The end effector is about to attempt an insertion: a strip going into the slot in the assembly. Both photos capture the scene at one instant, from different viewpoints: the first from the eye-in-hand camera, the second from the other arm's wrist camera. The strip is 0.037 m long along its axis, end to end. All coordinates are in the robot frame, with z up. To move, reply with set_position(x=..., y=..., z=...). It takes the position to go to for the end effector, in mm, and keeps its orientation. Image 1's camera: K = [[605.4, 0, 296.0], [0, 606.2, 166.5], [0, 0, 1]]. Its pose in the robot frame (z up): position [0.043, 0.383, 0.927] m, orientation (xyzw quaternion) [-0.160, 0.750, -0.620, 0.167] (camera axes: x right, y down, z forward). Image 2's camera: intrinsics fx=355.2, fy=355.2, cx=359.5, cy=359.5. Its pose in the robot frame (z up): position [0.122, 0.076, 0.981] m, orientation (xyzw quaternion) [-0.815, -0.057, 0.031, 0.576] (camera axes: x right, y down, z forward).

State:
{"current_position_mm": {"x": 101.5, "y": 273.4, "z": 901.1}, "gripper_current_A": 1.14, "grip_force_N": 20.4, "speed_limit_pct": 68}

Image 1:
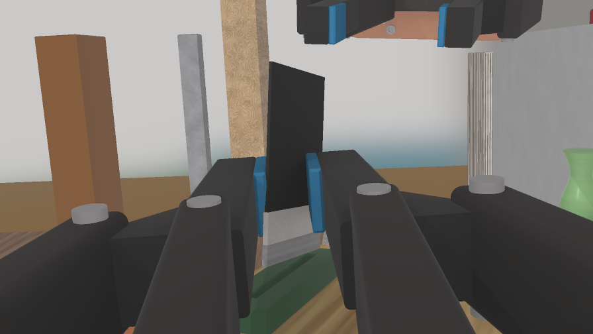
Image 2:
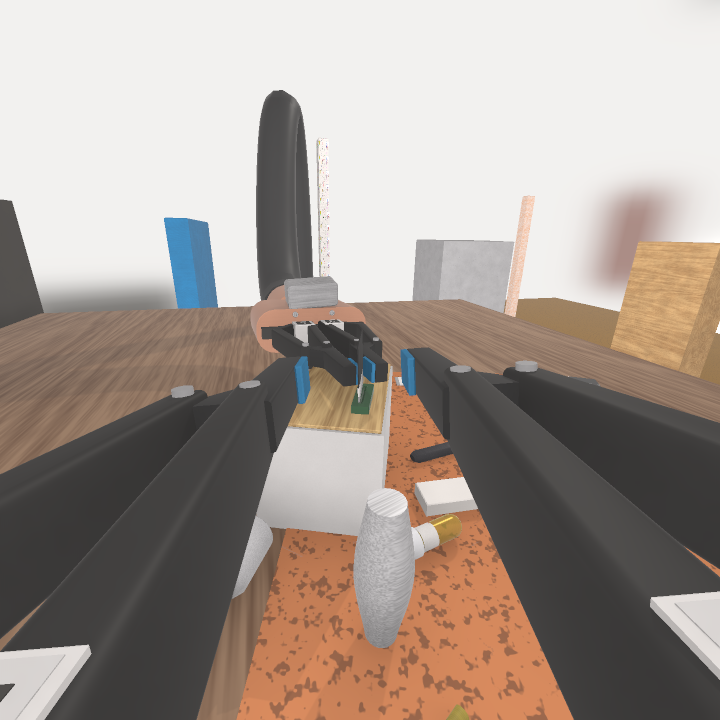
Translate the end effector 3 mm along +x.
set_position(x=104.5, y=273.4, z=901.1)
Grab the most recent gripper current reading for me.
1.14 A
